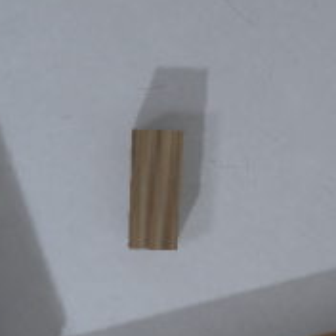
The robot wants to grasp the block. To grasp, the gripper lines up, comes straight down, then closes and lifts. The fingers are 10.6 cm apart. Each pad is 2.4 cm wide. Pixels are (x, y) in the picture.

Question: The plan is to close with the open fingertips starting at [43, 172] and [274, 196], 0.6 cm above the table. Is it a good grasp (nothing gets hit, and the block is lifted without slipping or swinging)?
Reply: Yes
